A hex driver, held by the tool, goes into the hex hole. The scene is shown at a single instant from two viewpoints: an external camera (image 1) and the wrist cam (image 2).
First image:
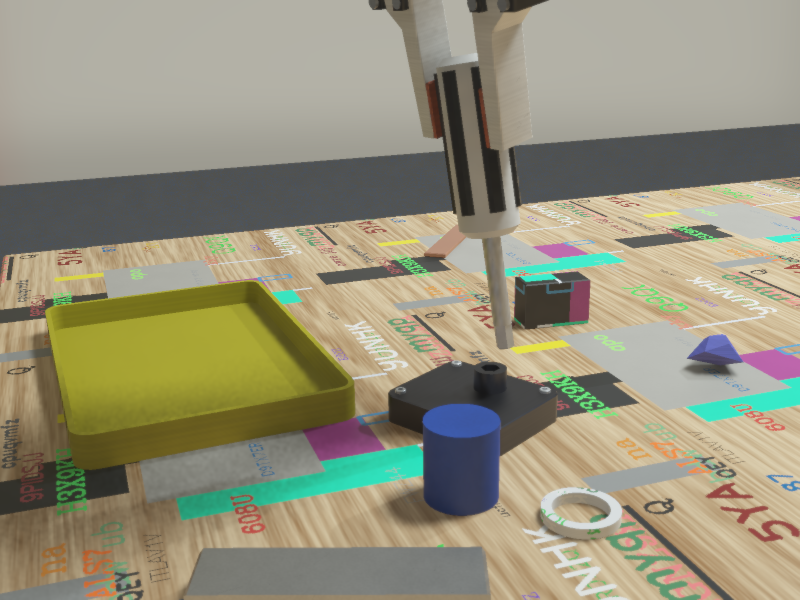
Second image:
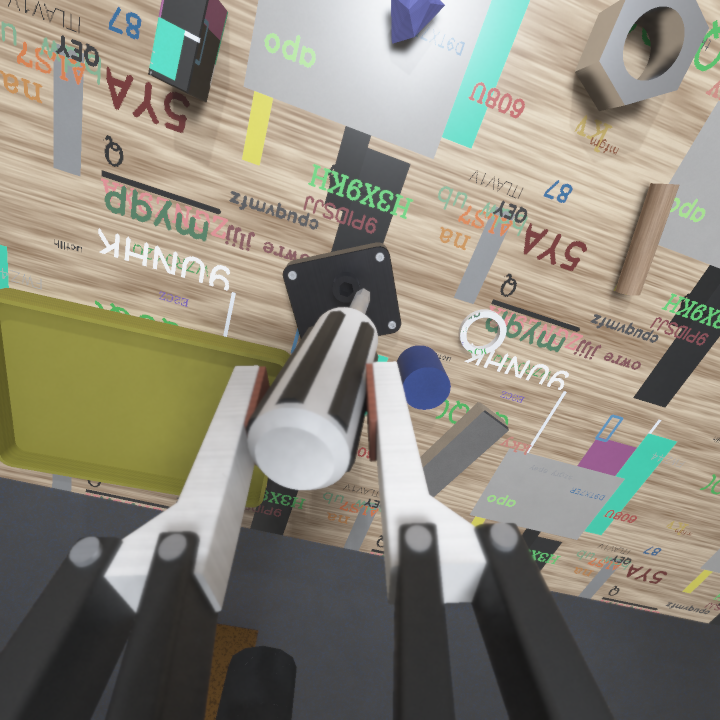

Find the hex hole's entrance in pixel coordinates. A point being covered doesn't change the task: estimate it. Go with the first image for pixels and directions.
(490, 367)

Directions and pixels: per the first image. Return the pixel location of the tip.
(505, 347)

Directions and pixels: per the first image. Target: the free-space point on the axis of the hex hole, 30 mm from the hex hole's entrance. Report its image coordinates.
(491, 300)

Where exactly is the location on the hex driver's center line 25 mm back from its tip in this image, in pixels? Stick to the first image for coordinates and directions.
(497, 288)

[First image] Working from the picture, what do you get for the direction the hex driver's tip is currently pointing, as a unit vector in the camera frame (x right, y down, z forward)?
[0.15, 0.97, 0.21]

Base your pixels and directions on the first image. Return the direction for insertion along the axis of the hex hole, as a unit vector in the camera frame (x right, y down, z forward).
[0.02, 0.95, 0.32]

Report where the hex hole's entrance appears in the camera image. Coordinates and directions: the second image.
(346, 289)

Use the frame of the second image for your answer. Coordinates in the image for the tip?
(363, 295)

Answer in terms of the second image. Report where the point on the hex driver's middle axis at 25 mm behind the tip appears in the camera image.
(355, 313)

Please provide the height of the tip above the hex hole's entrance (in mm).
12

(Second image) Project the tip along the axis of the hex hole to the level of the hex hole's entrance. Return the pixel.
(362, 288)

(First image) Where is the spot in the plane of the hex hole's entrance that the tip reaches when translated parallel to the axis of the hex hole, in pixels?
(505, 373)

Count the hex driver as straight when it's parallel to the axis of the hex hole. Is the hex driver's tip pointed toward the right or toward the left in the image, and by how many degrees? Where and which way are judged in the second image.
Toward the right, 9.8°

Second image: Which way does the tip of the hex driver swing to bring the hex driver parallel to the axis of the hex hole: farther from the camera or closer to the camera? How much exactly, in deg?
1.9° farther

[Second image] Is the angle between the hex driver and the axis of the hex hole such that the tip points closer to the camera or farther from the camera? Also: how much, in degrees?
1.9° closer

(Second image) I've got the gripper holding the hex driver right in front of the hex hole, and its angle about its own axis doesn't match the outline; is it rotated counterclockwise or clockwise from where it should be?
It's rotated 10.4° clockwise from where it should be.

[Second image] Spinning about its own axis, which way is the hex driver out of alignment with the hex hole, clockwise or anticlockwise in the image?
It's out clockwise.

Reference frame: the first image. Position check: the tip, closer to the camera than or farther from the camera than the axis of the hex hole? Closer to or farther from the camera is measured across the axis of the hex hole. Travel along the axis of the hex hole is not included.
Closer
